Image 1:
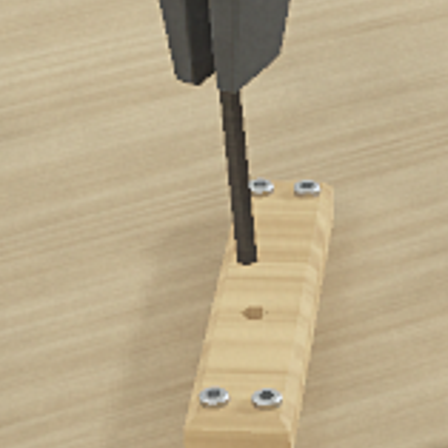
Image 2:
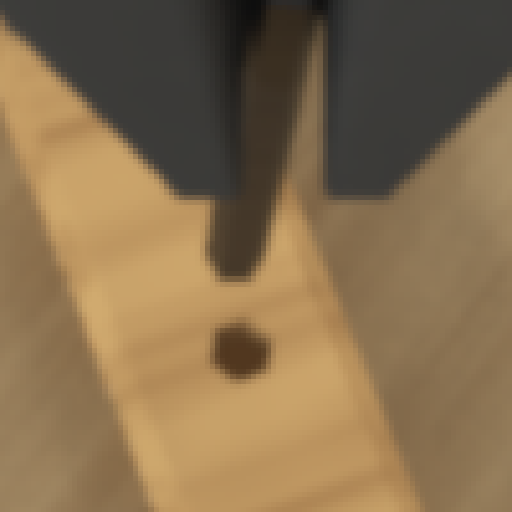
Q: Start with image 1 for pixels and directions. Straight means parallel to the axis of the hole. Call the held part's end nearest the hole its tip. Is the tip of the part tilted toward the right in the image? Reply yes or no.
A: yes
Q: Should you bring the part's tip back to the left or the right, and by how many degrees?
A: The left, 3°
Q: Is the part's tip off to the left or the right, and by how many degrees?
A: The right, 3°
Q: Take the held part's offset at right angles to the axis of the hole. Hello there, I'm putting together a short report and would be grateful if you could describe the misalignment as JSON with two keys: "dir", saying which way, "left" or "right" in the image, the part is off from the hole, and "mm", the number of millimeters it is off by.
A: {"dir": "left", "mm": 1}
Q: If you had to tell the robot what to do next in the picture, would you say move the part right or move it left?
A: I'd say move it right.
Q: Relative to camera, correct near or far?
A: Far
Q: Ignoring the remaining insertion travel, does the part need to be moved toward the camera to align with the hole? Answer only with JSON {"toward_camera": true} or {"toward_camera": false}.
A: {"toward_camera": false}
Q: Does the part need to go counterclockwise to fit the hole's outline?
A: Yes
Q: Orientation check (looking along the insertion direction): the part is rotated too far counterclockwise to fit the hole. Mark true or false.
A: False
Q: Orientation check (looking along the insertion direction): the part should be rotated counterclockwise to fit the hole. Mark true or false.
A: True
